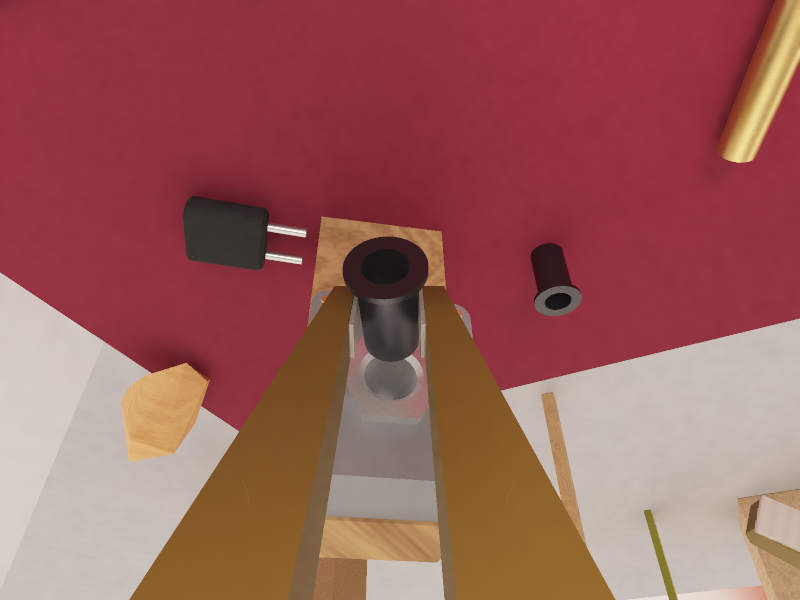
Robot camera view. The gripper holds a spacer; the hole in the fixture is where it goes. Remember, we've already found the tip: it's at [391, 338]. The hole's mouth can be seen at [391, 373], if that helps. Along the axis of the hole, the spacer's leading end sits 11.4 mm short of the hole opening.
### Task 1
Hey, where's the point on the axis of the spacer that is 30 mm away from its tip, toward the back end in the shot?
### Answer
[385, 271]
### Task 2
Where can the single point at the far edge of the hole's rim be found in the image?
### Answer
[397, 352]
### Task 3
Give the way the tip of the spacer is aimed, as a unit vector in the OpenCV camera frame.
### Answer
[0.04, 0.64, 0.76]
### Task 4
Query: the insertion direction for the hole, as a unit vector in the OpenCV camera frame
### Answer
[-0.17, 0.64, 0.75]
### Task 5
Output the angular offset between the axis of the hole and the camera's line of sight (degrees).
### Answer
34 degrees
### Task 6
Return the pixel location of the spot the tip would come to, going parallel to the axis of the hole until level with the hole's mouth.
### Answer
[386, 360]
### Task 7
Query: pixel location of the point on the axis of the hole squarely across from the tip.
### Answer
[397, 352]
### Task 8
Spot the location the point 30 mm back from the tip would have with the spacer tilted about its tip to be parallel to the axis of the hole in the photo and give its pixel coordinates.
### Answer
[410, 271]
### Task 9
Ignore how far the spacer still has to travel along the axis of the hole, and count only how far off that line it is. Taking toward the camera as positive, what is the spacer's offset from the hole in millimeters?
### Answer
-4.2 mm
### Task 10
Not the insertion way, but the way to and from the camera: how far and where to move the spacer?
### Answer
4.2 mm closer to the camera
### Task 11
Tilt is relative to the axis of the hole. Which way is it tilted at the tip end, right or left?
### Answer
right
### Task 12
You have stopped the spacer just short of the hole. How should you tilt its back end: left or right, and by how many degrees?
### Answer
Right, 12°
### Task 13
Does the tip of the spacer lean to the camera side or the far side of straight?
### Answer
It leans to the far side, by 3°.
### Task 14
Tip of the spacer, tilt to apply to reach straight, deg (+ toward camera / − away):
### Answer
3°
